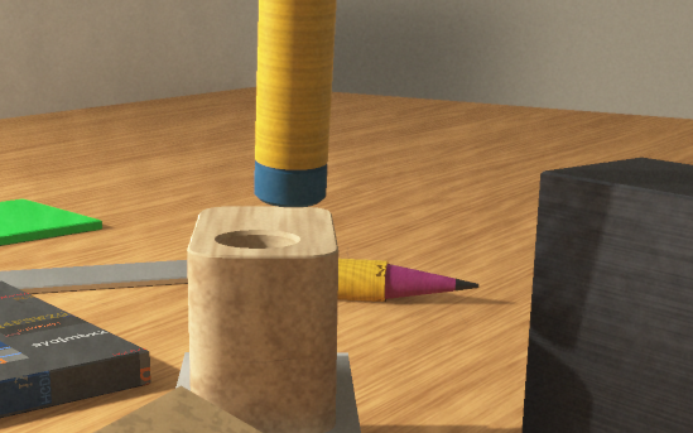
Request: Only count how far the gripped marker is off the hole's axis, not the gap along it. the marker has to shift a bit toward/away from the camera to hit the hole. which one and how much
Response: away, 4.6 mm
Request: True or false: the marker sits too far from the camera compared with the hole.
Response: False
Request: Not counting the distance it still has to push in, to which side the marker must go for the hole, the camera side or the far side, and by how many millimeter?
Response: To the far side, 4.6 mm.
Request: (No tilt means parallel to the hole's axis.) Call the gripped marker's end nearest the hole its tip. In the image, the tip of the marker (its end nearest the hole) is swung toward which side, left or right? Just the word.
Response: left
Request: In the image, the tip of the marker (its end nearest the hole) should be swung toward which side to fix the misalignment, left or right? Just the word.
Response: right
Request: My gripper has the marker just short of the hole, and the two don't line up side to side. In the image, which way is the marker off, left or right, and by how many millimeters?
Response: Right, 7.4 mm
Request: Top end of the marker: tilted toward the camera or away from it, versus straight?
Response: Toward
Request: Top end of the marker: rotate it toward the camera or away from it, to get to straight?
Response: Away
